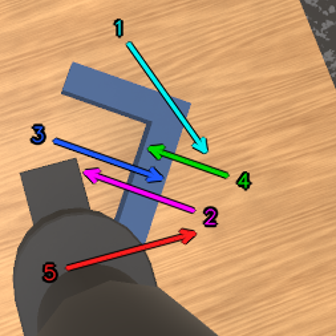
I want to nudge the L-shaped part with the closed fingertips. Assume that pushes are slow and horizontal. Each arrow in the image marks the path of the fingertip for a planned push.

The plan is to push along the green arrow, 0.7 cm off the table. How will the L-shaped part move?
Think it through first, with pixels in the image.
The push goes from (226, 175) to (150, 148).
In the image, it goes mostly left.
The center of mass is at (134, 143).
The push's line passes through the center of mass.
Pushing left, through the center of mass, slides it with almost no turn.
Answer: It slides along with almost no turn.
